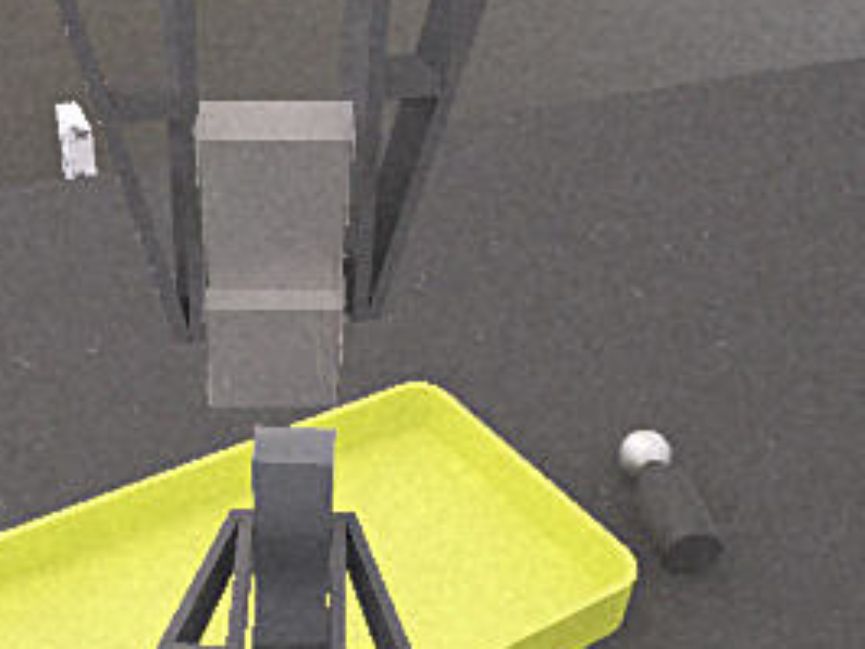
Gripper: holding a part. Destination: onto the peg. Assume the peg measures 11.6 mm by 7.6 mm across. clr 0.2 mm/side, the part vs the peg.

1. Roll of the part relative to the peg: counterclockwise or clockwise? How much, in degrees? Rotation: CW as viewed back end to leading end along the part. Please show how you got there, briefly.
Across its leading end, its midline runs from (209, 371) to (335, 371)
Matched to the peg, that would run from (210, 368) to (335, 373)
So it's rolled about 3° counterclockwise
Answer: Counterclockwise, 3 degrees
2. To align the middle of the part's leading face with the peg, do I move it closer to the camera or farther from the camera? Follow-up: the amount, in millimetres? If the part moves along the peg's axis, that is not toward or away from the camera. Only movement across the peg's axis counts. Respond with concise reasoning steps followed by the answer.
Leading end at (272, 371), peg at (294, 444)
Gap along the axis ≈ 13.1 mm
Pushed straight on, it lands at (272, 444)
Its miss has a component of 0.7 px farther from the camera
Scale that way ≈ 4.7 px/mm
Offset = 0.7 / 4.7 = 0.1 mm
Answer: Closer, 0.1 mm
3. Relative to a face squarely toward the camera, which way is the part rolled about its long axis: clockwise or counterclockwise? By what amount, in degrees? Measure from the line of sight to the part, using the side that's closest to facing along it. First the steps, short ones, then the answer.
Across its leading end, its midline runs from (209, 371) to (335, 371)
Square to the camera, that would run from (209, 370) to (335, 371)
So it's rolled about 1° counterclockwise
Answer: Counterclockwise, 1 degree
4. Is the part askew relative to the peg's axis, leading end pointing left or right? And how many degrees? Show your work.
Leading end at (272, 371)
30 mm back along its center line: (274, 197)
If it were straight, that would be at (272, 168)
The difference has a component of 2.3 px right
At about 8.73 px/mm, that's 2.3 / 8.73 = 0.3 mm
Its back end leans asin(0.3 / 30) = 1° that way, so its leading end points left
Answer: Left, 1 degree
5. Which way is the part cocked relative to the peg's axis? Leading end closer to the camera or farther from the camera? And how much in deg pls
Farther, 11 degrees
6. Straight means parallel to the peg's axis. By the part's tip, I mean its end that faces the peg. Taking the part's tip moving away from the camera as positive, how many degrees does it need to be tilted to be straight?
-11°
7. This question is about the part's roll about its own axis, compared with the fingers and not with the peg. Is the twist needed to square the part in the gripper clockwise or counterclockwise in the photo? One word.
counterclockwise
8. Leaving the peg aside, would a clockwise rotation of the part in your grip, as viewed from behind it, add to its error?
Yes
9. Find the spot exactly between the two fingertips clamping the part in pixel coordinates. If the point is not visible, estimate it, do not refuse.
(271, 315)
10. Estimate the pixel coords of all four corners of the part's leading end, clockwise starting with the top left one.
(211, 336), (333, 336), (337, 408), (208, 408)
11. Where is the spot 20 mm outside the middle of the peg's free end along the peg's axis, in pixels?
(296, 330)
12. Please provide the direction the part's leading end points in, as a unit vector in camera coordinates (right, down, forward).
[0.00, 0.61, 0.79]
